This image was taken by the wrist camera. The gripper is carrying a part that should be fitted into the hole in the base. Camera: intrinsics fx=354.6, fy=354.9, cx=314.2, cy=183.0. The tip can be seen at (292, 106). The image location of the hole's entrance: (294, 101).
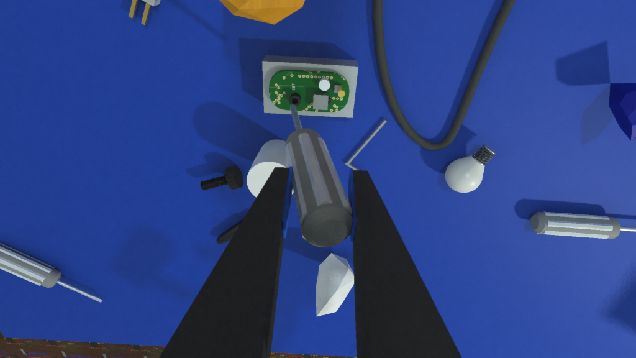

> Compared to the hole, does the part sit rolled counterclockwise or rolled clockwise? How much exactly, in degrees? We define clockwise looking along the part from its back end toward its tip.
Can't tell exactly from this view: probably between 20° clockwise and 24° counterclockwise. I'd look again from closer, or from another side.
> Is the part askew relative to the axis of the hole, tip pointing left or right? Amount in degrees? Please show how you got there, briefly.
Tip at (292, 106)
50 mm back along its center line: (303, 144)
If it were straight, that would be at (283, 144)
The difference has a component of 19.5 px right
At about 2.02 px/mm, that's 19.5 / 2.02 = 9.7 mm
Its back end leans asin(9.7 / 50) = 11° that way, so its tip points left
=> 11° left
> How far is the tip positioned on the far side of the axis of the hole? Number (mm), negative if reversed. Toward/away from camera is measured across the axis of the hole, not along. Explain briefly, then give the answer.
Tip at (292, 106), hole at (294, 101)
Gap along the axis ≈ 18.4 mm
Pushed straight in, it lands at (295, 96)
Its miss has a component of 4.8 px toward the camera
Scale that way ≈ 1.46 px/mm
Offset = 4.8 / 1.46 = 3.3 mm
=> -3.3
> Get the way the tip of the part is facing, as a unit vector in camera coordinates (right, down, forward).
[-0.16, -0.55, 0.82]
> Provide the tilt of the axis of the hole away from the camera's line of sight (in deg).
21
